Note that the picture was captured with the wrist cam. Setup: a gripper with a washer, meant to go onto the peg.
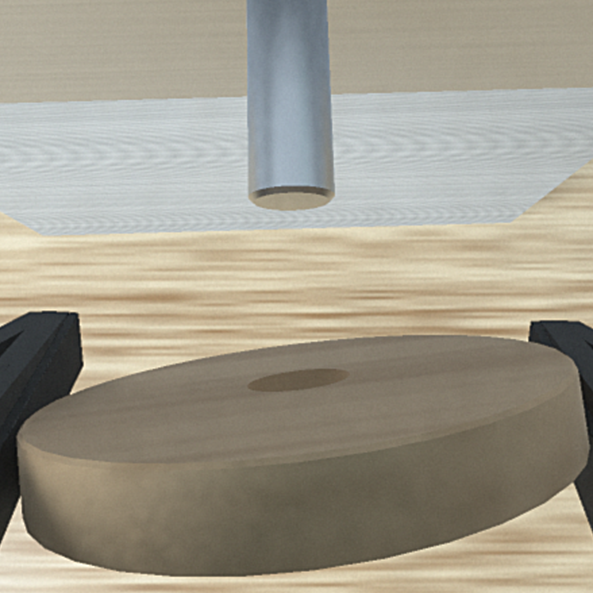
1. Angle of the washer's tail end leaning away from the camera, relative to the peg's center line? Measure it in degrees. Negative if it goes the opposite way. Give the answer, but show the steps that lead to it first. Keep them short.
If it were straight, the washer would be seen about 90° from end-on
It's seen about 100° from end-on
Its tail end leans 100 - 90 = 10° away from the camera, so its leading end points towards the camera
Answer: 10
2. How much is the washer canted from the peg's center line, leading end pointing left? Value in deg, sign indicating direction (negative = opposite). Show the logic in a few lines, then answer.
Leading end at (298, 379)
10 mm back along its center line: (312, 507)
If it were straight, that would be at (302, 514)
The difference has a component of 11.2 px right
At about 12.76 px/mm, that's 11.2 / 12.76 = 0.9 mm
Its tail end leans asin(0.9 / 10) = 5° that way, so its leading end points left
Answer: 5
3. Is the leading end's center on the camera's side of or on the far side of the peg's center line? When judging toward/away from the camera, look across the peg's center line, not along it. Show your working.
Leading end at (298, 379), peg at (291, 202)
Gap along the axis ≈ 14.0 mm
Pushed straight on, it lands at (294, 211)
Its miss has a component of 9.3 px away from the camera
Scale that way ≈ 2.72 px/mm
Offset = 9.3 / 2.72 = 3.4 mm
Answer: Far side
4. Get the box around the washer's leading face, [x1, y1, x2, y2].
[17, 334, 576, 465]
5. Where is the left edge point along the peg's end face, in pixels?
(253, 203)
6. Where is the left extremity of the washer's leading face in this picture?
(34, 411)
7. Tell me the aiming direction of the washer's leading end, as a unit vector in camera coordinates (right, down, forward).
[-0.11, -0.99, 0.11]
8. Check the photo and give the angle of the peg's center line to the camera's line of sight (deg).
76°
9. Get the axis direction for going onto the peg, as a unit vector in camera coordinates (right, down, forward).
[-0.03, -0.96, 0.29]
